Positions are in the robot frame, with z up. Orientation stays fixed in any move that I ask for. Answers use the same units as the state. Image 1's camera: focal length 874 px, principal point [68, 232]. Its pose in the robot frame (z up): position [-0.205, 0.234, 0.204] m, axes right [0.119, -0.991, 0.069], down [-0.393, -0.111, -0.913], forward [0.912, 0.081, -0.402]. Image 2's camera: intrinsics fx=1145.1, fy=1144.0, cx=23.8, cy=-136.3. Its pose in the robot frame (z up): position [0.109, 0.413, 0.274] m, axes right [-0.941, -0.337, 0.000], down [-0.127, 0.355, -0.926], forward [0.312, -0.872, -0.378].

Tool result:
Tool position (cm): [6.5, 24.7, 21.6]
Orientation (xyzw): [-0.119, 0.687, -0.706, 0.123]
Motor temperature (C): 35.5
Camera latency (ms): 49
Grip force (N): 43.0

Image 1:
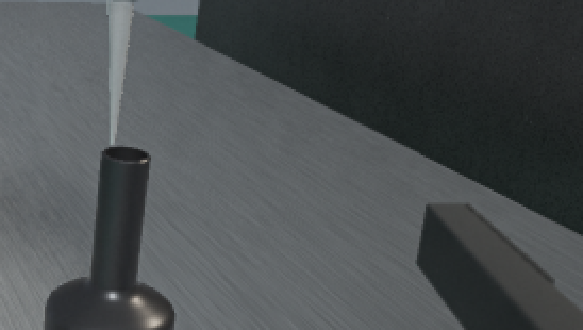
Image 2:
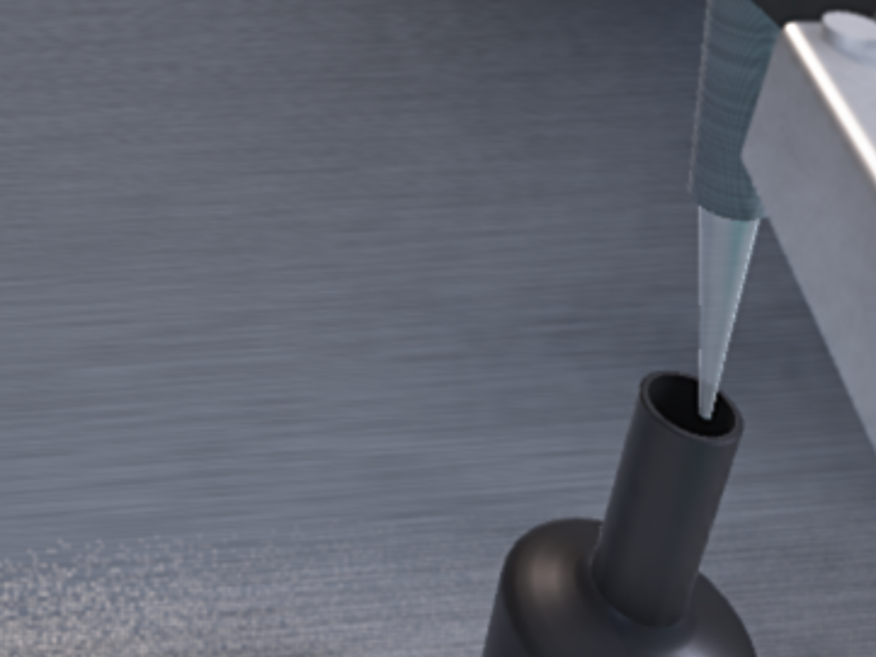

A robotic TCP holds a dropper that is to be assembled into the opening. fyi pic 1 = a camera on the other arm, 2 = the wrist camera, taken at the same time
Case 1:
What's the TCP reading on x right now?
6.5

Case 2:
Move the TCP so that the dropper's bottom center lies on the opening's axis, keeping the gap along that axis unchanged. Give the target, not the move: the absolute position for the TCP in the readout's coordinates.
[6.6, 24.3, 21.6]

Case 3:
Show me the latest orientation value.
[-0.119, 0.687, -0.706, 0.123]

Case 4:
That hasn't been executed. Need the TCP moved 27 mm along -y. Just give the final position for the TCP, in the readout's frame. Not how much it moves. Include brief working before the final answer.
Now at [6.5, 24.7, 21.6]
Move by [0.0, -2.7, 0.0]
x: 6.5 + 0.0 = 6.5
y: 24.7 - 2.7 = 22.0
z: 21.6 + 0.0 = 21.6
Answer: [6.5, 22.0, 21.6]
